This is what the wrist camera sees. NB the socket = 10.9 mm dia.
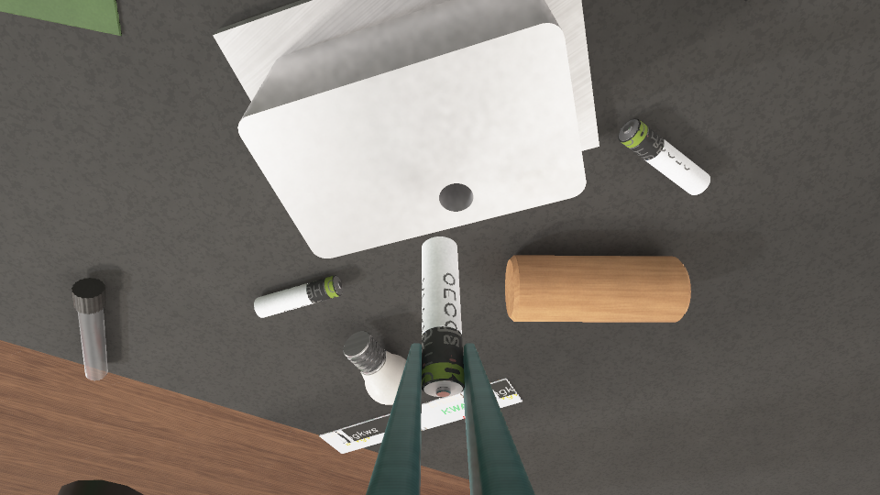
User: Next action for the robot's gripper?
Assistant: Swing the grasped cell's rear end 11° to the near side, pivoting on its tip. Shift the grasped cell 5.8 mm right and 3.9 mm to the near side. Then slide it straight in.
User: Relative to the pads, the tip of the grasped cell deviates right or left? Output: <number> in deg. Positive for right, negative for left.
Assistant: 0
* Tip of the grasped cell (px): (439, 246)
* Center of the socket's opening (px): (456, 197)
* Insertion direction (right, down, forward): [-0.02, -0.65, 0.76]
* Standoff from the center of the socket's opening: 19.0 mm
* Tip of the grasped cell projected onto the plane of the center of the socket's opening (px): (438, 208)
